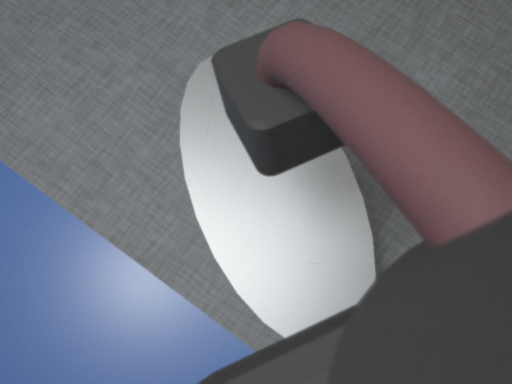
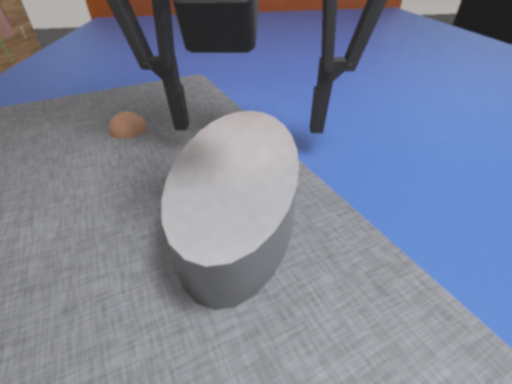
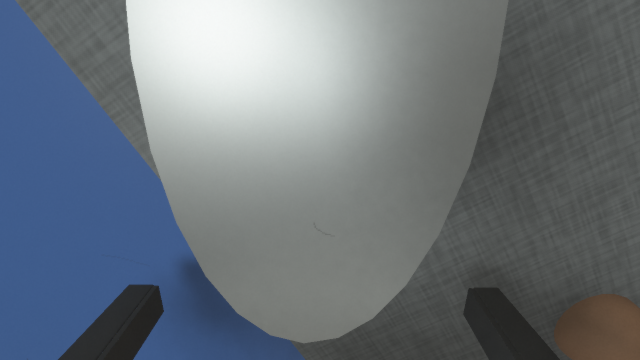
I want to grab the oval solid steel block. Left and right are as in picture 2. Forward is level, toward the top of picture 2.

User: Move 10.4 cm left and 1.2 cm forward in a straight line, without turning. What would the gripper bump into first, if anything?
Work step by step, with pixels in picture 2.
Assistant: Path of the gripper's tip: (248, 128) to (129, 123)
Height above the table: 2.1 cm to 2.1 cm
After 3.4 cm, a finger hits the oval solid steel block at (268, 115).
Answer: The oval solid steel block
